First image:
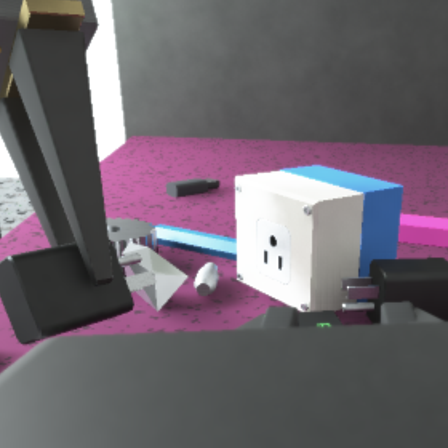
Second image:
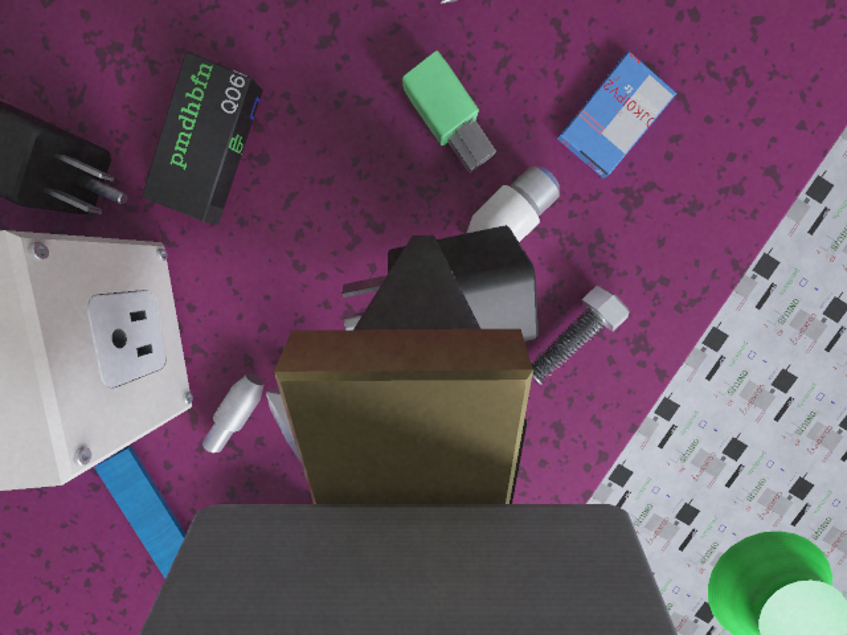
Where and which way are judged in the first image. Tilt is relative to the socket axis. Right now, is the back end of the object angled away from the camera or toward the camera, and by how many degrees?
Toward the camera, 5 degrees

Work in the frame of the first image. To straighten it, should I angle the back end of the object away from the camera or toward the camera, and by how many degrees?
Away from the camera, 5 degrees

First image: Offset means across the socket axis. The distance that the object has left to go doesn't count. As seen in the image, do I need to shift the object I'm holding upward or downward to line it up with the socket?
downward

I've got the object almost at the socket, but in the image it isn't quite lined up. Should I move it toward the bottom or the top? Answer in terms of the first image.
bottom

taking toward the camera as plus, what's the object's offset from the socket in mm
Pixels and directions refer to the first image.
+2 mm

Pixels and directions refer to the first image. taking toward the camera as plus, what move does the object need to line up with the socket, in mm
-2 mm

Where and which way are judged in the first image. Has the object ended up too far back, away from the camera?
No

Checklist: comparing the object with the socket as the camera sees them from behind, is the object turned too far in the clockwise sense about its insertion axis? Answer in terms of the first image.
No

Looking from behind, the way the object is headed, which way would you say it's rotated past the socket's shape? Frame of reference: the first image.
Counterclockwise.

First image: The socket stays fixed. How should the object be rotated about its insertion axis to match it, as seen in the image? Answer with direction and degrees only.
clockwise 28 degrees

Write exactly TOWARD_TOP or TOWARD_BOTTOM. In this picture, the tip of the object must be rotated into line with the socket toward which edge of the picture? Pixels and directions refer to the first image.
TOWARD_BOTTOM

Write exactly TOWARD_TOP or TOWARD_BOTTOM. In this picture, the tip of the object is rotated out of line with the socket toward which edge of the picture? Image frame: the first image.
TOWARD_TOP
